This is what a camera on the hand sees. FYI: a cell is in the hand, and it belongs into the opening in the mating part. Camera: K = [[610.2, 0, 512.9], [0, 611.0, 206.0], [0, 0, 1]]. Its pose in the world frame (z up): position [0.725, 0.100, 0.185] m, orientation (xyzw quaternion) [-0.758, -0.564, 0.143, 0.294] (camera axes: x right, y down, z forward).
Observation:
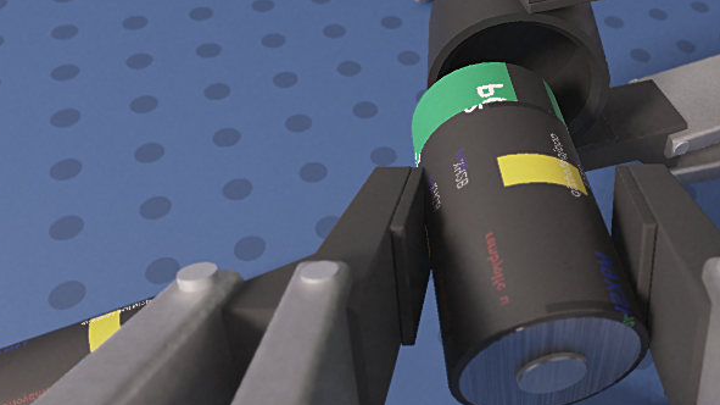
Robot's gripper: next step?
Tilt the cell's tail end 8° to the left, pivoting on its tip. Shift the cell 8 mm to the right and 2 mm toward the viewer. Then push it straight in.
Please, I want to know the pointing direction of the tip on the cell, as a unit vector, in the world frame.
[-0.99, 0.13, -0.09]
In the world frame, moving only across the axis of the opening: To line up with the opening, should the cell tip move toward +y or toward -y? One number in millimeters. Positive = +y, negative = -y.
8
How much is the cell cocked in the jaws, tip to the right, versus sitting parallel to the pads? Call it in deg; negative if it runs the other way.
-11
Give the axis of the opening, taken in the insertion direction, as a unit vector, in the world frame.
[-0.96, 0.26, -0.06]
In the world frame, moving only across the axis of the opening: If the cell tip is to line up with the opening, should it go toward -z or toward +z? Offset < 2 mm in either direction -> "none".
+z
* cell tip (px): [485, 123]
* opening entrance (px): [519, 94]
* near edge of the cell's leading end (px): [478, 62]
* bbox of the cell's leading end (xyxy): [411, 61, 556, 176]
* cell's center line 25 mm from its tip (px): [507, 204]
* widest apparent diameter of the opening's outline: 149 px
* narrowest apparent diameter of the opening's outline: 117 px
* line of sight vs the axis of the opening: 39°
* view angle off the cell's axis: 41°
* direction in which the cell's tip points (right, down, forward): [-0.20, -0.73, 0.65]
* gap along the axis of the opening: 7 mm
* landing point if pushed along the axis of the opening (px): [484, 102]
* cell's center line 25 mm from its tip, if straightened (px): [490, 208]
